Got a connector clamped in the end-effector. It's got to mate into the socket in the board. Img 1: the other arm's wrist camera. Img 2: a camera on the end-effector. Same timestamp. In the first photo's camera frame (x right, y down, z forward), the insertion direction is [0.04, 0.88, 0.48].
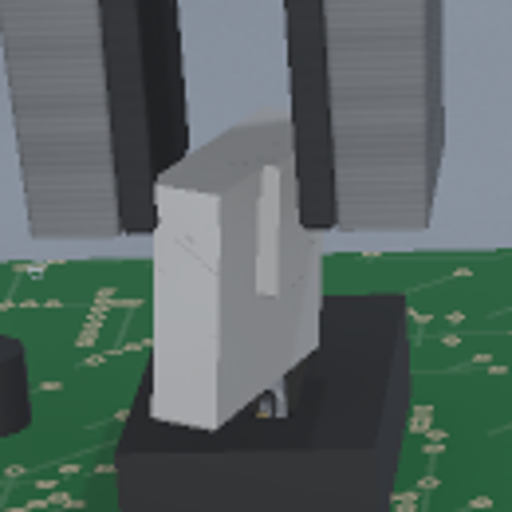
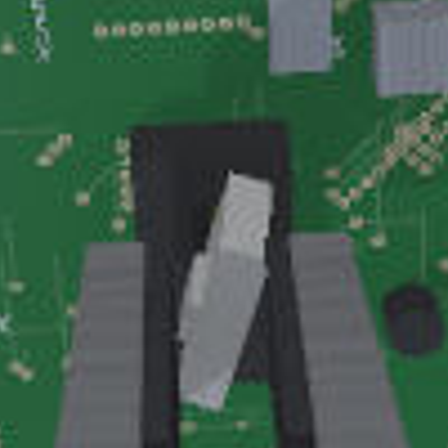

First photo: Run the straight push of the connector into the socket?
Not yet. Swing the connector's back end 5.5° left, pivoting on its leading end. Roll it 17.7° counterclockwise, as seen from its back end. Move the connector 2.0 mm right and 3.9 mm farther from the camera. Then slide it straight in.
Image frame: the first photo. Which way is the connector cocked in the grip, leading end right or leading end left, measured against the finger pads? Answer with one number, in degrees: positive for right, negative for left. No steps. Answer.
-5.5
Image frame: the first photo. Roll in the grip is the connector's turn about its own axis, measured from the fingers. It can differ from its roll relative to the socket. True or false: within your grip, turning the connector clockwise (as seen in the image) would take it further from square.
True
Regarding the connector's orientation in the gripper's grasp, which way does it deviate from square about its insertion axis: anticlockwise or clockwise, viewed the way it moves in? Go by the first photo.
Clockwise
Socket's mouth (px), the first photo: x=267, y=369
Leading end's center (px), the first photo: x=237, y=384
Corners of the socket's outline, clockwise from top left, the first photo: x=242, y=325, x=317, y=323, x=293, y=417, x=213, y=419
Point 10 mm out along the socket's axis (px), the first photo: x=256, y=226
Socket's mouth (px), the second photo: x=217, y=274
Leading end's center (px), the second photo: x=229, y=243
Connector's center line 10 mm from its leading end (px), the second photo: x=223, y=296
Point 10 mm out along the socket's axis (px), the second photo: x=220, y=327
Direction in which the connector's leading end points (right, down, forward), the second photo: [0.16, -0.45, 0.88]
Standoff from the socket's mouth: 0.6 mm
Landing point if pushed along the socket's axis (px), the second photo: x=229, y=240
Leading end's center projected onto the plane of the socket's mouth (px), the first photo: x=238, y=392
